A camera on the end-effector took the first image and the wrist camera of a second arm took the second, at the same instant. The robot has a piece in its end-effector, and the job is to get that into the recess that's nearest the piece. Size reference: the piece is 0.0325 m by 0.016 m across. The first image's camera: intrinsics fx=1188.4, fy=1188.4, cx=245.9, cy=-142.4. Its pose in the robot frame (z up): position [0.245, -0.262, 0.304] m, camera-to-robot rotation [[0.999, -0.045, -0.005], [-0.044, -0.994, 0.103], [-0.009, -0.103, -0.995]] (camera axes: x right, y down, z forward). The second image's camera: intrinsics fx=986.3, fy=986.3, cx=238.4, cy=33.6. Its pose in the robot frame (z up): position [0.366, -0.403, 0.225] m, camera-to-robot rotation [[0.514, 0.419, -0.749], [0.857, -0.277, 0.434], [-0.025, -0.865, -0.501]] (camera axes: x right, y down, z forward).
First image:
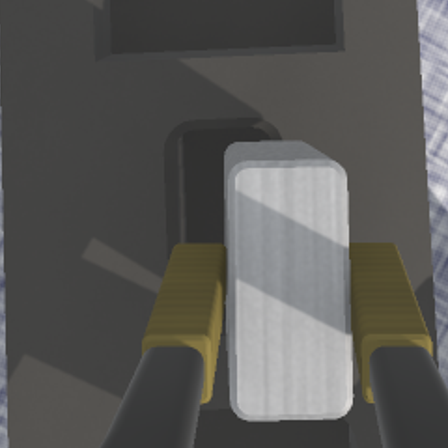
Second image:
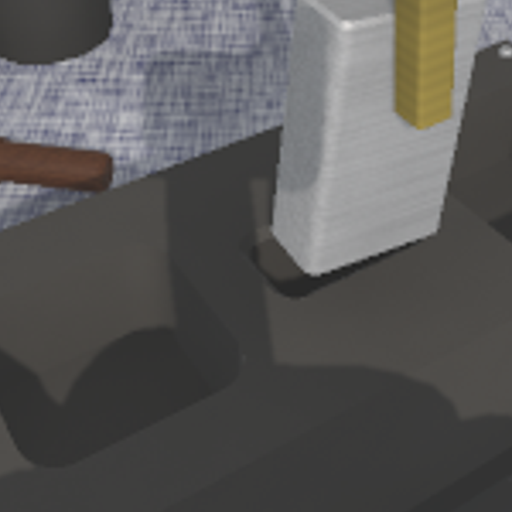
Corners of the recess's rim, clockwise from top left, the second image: (241, 243), (372, 187), (424, 232), (288, 296)
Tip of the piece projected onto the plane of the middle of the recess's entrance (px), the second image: (353, 260)
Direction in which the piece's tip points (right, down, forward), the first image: [-0.03, 0.19, 0.98]
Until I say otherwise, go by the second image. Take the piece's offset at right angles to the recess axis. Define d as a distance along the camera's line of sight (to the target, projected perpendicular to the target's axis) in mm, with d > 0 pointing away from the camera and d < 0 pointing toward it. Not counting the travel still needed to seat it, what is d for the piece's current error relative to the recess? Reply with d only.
-6.4
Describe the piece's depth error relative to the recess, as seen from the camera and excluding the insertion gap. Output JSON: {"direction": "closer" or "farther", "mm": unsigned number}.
{"direction": "closer", "mm": 6.4}
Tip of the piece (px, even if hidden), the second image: (355, 232)
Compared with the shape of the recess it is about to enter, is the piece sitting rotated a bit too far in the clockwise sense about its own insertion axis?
Yes
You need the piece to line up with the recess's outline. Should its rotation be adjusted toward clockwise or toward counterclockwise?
It should be adjusted toward counterclockwise.
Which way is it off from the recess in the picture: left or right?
Right
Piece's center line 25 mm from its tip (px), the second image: (371, 131)
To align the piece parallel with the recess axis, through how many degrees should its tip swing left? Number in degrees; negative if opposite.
-5
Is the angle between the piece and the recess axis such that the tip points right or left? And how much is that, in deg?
5° left
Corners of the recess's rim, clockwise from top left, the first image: (173, 131), (272, 127), (281, 322), (181, 326)
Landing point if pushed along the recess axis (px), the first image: (269, 226)
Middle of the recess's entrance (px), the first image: (226, 226)
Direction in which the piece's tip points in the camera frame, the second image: [-0.07, 0.87, 0.49]
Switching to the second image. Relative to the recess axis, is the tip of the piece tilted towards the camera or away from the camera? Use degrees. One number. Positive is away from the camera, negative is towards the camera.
-1
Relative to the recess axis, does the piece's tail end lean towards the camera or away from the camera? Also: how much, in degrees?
1° away
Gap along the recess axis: 7.6 mm
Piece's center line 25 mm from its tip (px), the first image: (277, 255)
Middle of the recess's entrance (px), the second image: (333, 238)
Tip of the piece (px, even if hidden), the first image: (270, 235)
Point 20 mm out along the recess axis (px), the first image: (223, 251)
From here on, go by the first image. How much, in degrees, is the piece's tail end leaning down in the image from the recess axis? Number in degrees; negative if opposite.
-5
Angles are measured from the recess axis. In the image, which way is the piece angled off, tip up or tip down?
Tip down
